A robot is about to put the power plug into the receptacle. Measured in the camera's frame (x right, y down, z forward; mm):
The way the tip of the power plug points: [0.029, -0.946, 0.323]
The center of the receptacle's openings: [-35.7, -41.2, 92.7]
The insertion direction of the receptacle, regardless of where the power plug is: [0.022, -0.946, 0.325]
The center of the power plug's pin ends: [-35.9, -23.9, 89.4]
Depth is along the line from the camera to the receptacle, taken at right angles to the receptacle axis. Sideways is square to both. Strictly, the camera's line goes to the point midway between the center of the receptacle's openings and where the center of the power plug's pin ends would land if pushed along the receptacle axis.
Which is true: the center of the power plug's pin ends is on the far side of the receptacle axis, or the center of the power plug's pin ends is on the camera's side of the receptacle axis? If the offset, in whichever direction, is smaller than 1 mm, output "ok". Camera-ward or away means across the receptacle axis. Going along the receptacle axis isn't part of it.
Far side
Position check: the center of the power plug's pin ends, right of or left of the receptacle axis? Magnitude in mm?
Right, 1 mm
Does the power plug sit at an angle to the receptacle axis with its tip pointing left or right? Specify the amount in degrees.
0°
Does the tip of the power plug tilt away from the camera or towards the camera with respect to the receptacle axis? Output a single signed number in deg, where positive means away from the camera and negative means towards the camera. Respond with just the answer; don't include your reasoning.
0
